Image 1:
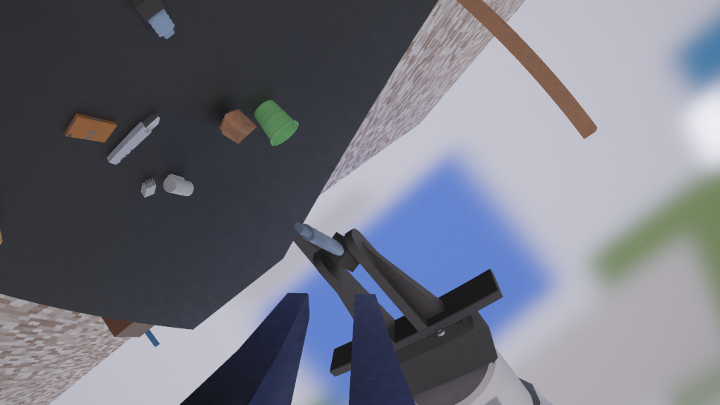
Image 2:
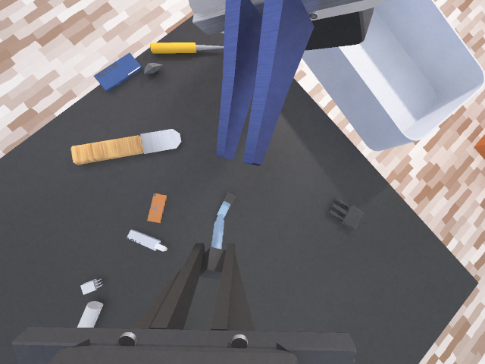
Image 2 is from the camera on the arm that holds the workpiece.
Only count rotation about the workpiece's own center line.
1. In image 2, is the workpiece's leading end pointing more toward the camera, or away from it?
away
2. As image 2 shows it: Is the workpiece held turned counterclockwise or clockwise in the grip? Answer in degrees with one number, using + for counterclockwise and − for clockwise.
-26.7
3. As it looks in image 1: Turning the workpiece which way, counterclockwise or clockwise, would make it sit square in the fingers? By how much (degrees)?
26.7° clockwise
